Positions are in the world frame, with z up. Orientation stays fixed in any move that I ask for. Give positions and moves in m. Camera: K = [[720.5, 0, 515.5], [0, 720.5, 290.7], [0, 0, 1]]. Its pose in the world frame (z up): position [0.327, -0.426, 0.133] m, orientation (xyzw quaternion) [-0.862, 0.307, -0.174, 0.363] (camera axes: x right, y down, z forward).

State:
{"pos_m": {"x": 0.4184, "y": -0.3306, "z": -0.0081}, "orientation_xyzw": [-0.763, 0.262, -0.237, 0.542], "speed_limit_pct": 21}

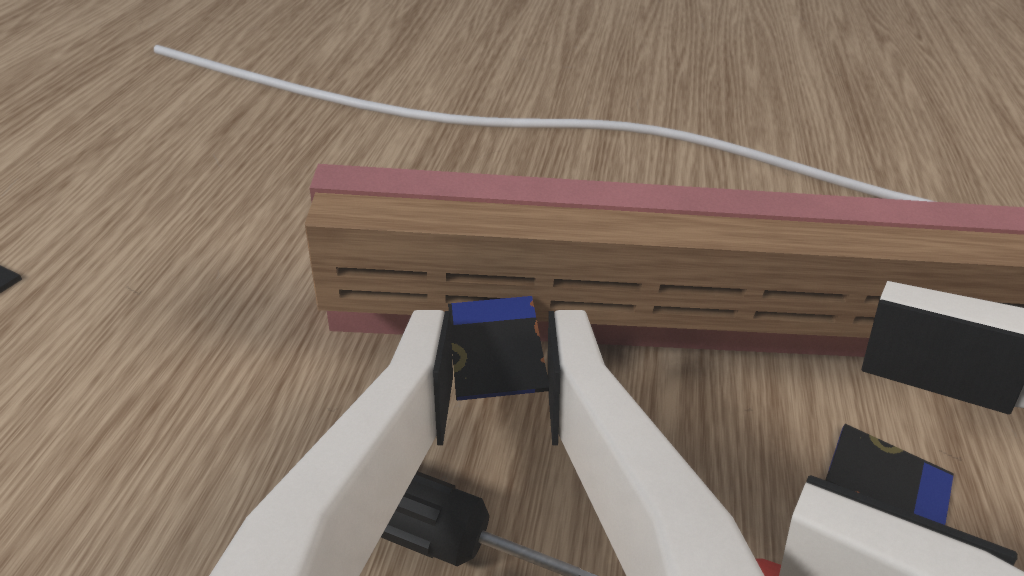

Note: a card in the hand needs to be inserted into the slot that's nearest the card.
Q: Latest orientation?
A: [-0.763, 0.262, -0.237, 0.542]

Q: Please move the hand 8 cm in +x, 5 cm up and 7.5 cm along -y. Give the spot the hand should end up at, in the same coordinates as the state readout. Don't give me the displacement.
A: {"x": 0.4984, "y": -0.4056, "z": 0.0419}
